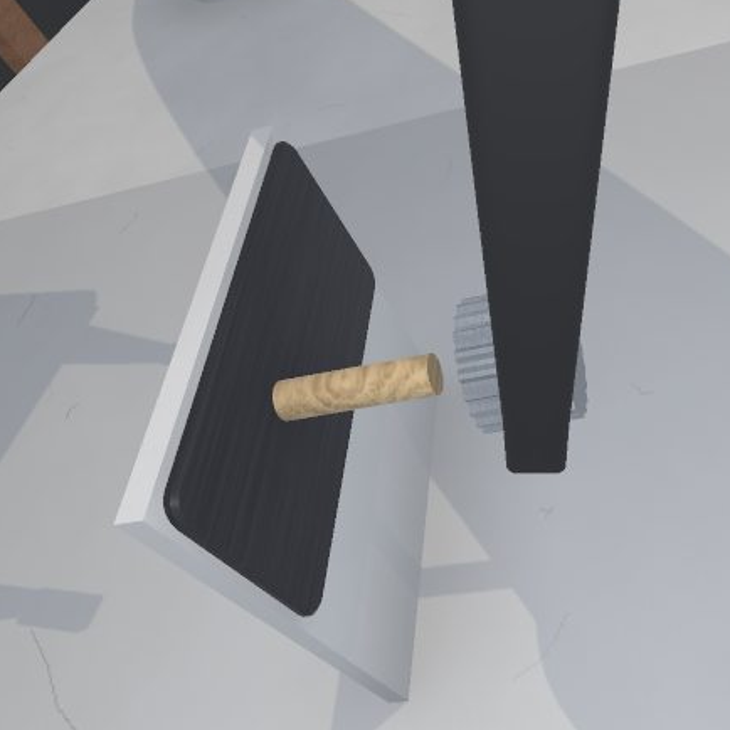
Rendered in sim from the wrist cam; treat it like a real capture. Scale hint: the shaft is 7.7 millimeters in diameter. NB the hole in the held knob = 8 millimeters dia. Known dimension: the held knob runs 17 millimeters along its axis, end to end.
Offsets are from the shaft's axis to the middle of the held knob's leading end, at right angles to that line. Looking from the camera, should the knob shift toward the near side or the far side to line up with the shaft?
Near side
